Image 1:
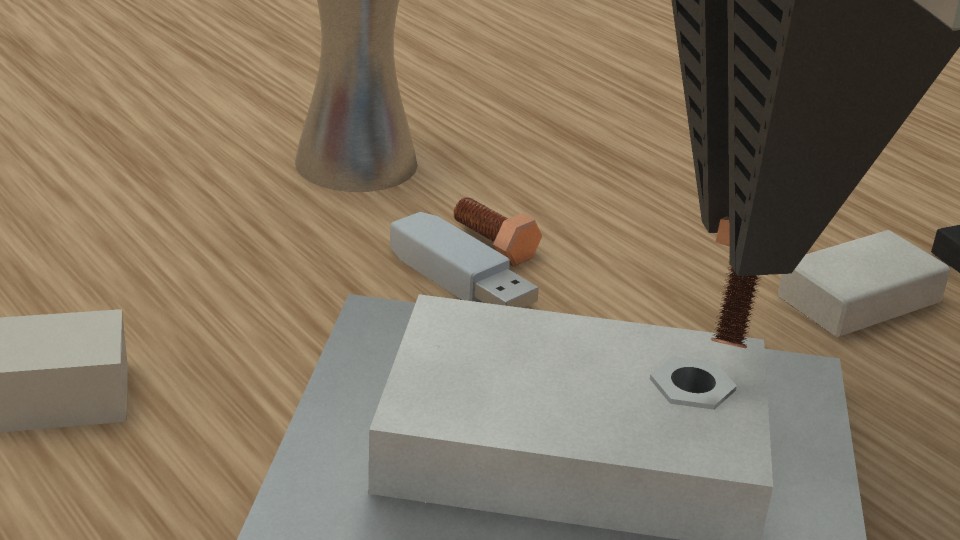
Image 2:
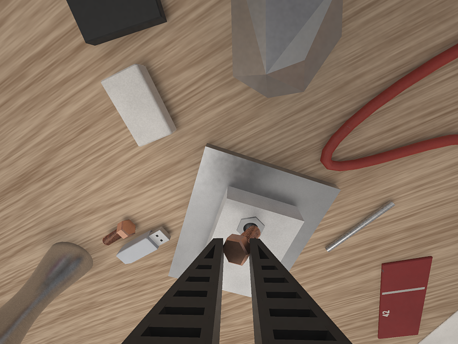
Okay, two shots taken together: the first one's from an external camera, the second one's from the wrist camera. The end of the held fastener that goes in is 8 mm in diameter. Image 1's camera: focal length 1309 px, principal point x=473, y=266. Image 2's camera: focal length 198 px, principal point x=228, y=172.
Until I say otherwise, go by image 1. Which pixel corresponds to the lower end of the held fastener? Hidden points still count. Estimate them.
x=728, y=344

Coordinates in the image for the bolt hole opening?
x=693, y=379

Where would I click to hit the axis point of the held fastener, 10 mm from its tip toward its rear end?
x=738, y=297

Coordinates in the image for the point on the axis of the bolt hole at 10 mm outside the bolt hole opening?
x=700, y=340

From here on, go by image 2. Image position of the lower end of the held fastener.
x=254, y=231

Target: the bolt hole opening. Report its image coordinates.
x=250, y=228

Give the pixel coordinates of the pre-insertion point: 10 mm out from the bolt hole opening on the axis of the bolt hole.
x=251, y=239

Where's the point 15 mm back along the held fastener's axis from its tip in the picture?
x=243, y=242

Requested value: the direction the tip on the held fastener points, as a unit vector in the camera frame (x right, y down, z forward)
[0.49, -0.11, 0.87]

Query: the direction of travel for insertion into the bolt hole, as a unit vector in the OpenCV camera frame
[0.03, -0.40, 0.92]

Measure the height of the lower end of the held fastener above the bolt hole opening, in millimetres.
9.7

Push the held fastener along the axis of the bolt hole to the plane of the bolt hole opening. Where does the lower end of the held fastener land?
x=253, y=221

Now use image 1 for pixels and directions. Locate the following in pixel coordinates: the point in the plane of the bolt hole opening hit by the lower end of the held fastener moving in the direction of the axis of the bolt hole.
x=721, y=382

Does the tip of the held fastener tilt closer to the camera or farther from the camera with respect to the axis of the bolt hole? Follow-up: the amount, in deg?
31.5 deg closer

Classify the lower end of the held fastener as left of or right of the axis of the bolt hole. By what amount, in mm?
5.8 mm right

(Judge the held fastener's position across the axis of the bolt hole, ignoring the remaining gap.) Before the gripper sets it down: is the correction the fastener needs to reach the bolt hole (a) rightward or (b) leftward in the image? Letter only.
b
